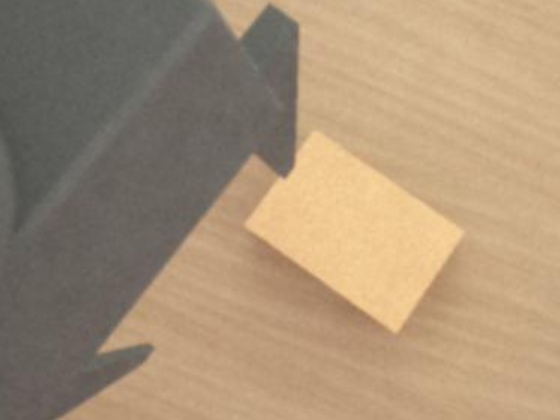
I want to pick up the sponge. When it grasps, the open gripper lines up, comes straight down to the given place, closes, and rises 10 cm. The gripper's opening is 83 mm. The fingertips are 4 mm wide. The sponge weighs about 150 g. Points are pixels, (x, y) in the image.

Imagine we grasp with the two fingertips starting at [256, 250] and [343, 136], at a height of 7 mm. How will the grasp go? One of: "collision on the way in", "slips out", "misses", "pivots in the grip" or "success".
success
